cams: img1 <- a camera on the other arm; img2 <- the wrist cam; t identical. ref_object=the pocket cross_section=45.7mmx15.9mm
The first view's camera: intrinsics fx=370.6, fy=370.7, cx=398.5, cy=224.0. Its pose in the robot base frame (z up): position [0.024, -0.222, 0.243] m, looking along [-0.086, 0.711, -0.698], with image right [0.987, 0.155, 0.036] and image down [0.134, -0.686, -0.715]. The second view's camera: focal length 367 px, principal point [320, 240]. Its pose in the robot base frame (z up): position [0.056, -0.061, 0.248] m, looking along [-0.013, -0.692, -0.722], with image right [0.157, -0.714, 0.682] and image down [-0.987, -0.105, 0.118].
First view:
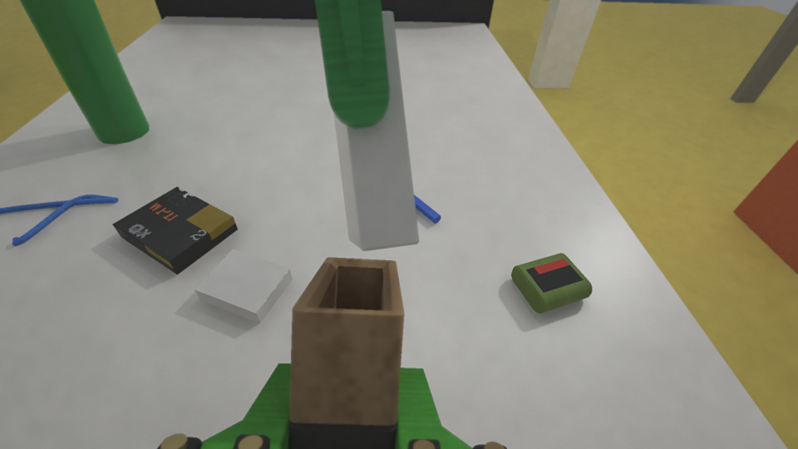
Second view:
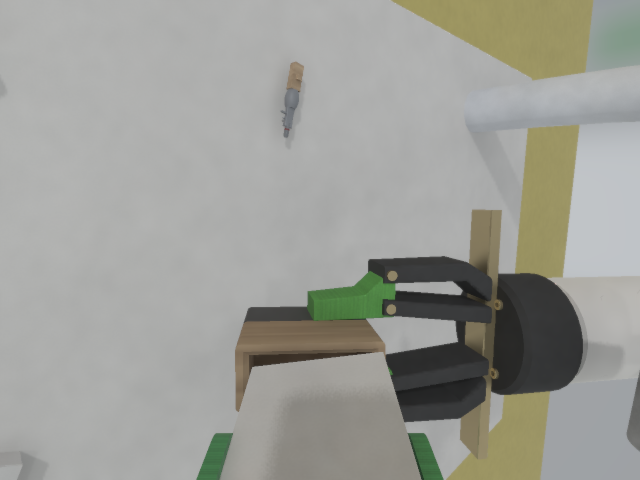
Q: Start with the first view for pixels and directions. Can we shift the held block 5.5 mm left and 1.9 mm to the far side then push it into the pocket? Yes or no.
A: No. Swing the held block's rear end 9.8 deg right and 6.2 deg to the near side, pivoting on its leading end. Turn it 9.1 deg clockwise, as seen from its rear end. Then make that move, and guide it straight in.

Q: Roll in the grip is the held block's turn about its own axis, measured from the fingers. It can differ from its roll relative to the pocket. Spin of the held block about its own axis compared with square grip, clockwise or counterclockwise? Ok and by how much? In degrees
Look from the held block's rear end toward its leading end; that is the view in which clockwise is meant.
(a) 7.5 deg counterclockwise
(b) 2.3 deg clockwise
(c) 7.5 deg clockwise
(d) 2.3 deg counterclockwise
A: a

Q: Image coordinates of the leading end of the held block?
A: [377, 242]

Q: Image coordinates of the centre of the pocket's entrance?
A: [356, 279]

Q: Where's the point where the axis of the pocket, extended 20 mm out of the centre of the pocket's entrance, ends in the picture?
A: [360, 212]

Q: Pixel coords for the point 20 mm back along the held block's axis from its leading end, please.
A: [369, 173]

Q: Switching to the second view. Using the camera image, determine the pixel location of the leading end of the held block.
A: [320, 376]

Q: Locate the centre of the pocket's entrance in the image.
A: [311, 376]

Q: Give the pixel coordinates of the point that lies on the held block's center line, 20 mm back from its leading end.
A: [320, 419]

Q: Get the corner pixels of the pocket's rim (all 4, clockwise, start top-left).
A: [248, 357], [373, 353], [371, 394], [248, 399]

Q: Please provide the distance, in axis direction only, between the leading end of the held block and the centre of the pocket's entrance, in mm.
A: 11.6

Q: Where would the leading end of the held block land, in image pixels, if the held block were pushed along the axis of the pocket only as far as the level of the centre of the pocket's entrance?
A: [316, 361]

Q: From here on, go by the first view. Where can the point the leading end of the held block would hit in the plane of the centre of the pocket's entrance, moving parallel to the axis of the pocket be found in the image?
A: [375, 281]
